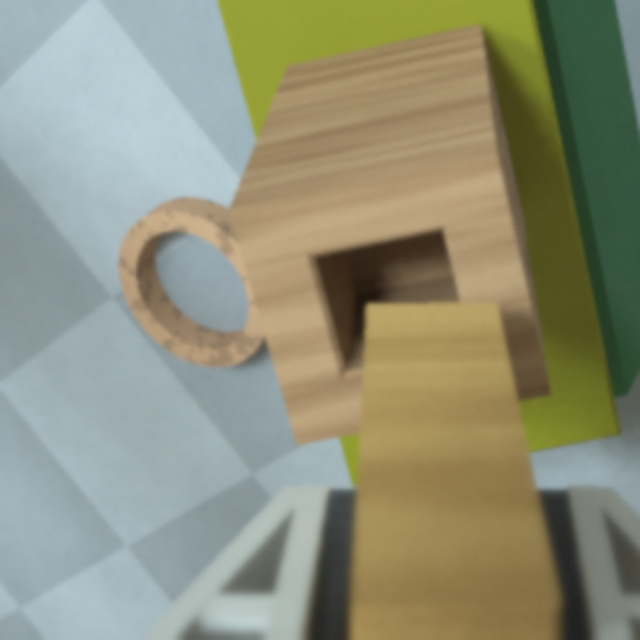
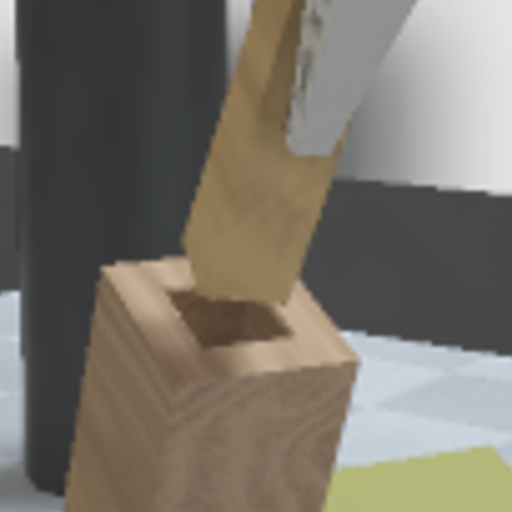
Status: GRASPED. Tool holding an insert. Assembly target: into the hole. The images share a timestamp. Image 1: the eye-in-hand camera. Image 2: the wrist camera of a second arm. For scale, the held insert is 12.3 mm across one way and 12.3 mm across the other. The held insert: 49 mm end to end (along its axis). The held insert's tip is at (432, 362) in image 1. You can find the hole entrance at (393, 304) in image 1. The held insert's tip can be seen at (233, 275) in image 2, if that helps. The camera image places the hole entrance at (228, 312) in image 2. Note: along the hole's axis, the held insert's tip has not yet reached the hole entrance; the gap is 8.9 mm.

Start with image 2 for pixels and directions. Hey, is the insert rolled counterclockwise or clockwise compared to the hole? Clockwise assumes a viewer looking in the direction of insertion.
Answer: clockwise

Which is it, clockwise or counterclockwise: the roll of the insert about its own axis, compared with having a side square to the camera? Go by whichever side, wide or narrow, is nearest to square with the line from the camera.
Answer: counterclockwise

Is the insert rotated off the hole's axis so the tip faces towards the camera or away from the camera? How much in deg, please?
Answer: 0.3° away

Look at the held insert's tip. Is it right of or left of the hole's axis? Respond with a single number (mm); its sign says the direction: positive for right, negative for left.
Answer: -0.3

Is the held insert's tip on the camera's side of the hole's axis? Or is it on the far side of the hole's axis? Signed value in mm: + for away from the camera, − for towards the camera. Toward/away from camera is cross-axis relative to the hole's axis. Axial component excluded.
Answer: -4.3

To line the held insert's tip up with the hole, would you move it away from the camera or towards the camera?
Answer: away
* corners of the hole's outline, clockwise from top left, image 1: (313, 258), (443, 232), (471, 349), (345, 374)
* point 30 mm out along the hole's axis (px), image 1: (380, 474)
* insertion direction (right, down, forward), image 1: [-0.01, -0.29, 0.96]
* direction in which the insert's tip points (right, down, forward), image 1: [-0.04, -0.20, 0.98]
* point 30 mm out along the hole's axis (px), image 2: (266, 124)
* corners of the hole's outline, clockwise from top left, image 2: (165, 289), (251, 279), (292, 335), (203, 346)
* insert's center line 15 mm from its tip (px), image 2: (263, 182)
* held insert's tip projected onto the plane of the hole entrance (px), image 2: (222, 328)
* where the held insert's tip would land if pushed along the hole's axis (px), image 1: (432, 319)

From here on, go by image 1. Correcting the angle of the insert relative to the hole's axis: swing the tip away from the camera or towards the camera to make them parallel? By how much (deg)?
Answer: 5.4° towards

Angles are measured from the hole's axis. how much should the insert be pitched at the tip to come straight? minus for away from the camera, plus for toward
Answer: +5.4°
